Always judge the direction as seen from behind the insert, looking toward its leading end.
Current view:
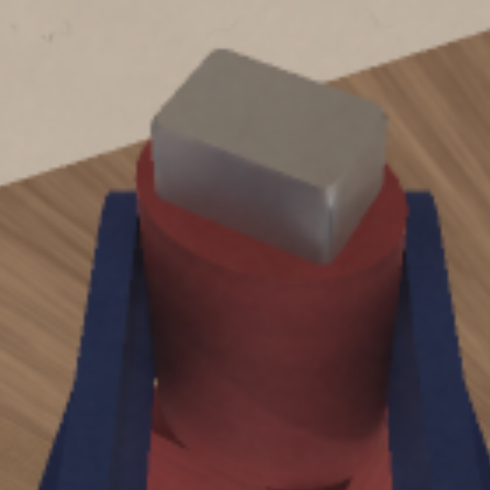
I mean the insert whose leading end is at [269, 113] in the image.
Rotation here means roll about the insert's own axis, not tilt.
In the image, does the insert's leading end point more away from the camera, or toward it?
Toward
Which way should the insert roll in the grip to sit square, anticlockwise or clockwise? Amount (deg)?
28° clockwise
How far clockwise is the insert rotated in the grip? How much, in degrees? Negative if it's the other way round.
-28
